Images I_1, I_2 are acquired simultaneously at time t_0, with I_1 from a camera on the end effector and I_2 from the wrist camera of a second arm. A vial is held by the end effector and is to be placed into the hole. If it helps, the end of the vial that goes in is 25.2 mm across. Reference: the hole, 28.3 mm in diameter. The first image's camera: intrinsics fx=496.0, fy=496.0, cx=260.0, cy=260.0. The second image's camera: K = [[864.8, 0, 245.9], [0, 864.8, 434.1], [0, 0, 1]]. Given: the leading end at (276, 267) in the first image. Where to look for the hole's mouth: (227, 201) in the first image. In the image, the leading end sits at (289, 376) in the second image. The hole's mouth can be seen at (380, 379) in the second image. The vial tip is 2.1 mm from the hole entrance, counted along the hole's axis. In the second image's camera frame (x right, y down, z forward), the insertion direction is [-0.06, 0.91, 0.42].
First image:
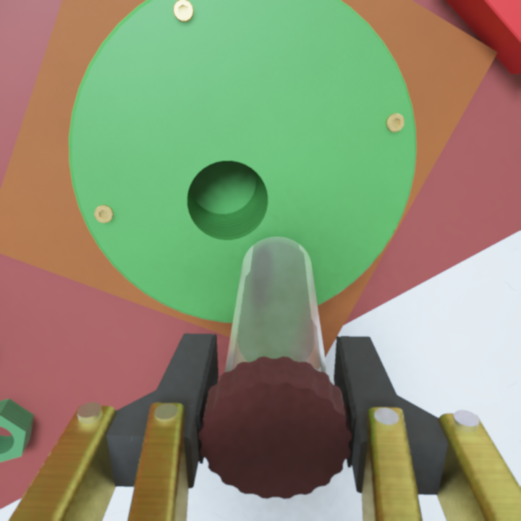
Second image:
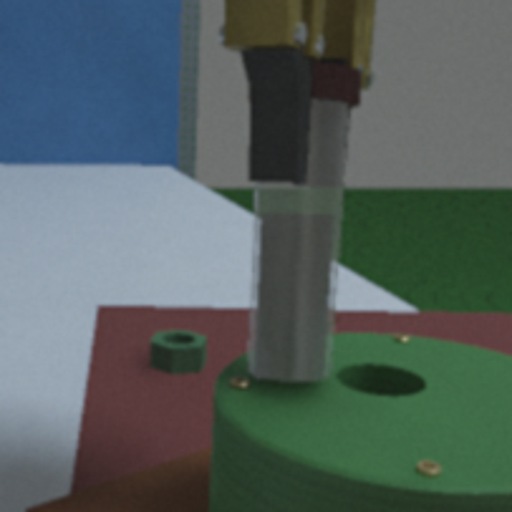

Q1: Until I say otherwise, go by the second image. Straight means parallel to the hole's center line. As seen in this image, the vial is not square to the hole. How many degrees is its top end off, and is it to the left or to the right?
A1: 2 degrees, to the left

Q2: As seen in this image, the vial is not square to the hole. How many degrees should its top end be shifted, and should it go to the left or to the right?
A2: 2 degrees, to the right

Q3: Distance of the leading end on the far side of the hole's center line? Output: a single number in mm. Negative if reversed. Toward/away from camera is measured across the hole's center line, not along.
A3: -10.5

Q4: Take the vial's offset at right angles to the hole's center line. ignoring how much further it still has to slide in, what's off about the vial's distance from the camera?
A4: it's too close

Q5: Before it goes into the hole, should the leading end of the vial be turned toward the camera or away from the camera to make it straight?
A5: away

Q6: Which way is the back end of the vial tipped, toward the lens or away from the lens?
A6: Away from the lens
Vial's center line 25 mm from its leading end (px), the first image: (276, 300)
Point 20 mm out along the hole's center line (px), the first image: (231, 215)
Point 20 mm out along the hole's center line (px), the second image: (388, 317)
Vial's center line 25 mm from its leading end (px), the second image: (293, 293)
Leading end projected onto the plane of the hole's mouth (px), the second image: (288, 382)
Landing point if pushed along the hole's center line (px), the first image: (276, 265)
